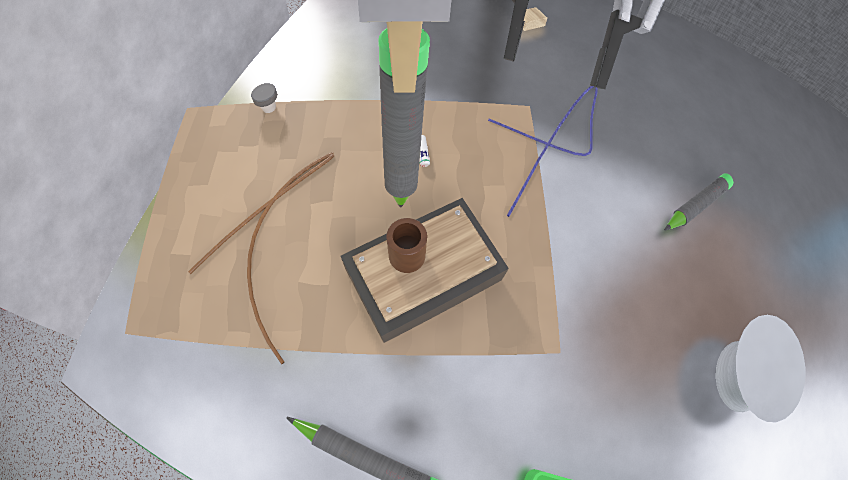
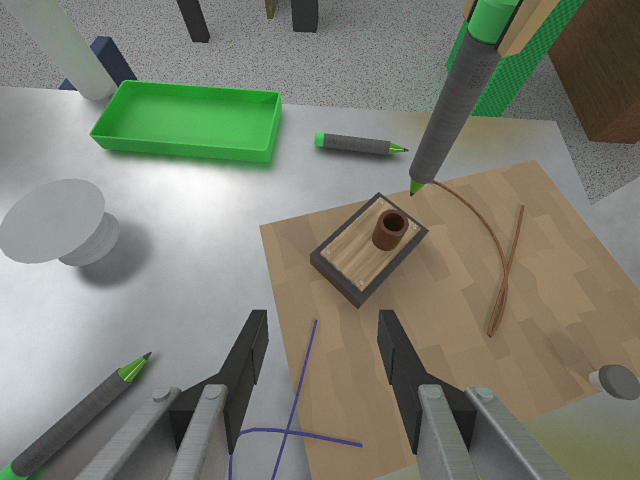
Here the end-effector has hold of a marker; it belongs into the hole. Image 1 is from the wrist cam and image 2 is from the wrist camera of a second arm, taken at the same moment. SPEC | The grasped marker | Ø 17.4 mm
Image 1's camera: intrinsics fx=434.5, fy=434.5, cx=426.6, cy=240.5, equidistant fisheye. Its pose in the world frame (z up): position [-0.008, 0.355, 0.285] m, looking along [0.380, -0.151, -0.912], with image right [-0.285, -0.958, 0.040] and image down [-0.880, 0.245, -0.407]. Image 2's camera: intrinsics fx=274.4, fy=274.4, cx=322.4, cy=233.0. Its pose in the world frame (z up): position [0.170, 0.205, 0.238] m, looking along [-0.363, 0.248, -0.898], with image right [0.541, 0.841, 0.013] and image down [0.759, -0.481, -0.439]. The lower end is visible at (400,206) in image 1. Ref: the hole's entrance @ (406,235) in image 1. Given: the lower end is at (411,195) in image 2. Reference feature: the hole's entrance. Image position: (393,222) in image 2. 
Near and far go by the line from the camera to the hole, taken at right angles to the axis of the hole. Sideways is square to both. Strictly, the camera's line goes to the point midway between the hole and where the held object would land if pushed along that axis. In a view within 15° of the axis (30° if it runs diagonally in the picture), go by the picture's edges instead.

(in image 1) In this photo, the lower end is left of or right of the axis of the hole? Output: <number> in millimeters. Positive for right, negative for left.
-3.5

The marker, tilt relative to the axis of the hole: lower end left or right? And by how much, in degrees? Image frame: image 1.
1 degree left

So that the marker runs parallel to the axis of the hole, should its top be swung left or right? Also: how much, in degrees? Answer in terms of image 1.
1 degree left
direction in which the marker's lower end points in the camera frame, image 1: [-0.06, 0.39, 0.92]
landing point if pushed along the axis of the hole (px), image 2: (397,221)
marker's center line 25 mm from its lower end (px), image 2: (421,174)
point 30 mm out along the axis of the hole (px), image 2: (403,204)
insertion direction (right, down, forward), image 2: [-0.01, 0.44, 0.90]
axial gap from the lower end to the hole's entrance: 40.8 mm

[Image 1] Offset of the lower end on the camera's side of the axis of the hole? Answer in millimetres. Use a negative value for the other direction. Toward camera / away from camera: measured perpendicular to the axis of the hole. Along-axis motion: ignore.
-0.2
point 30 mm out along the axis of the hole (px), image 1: (406,214)
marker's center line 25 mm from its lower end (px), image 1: (401,184)

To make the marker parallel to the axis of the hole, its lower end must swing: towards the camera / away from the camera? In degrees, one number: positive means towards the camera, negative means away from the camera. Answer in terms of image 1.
1

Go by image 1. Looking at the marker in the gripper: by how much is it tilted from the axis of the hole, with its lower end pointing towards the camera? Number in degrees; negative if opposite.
-1
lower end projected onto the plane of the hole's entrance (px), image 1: (401,235)
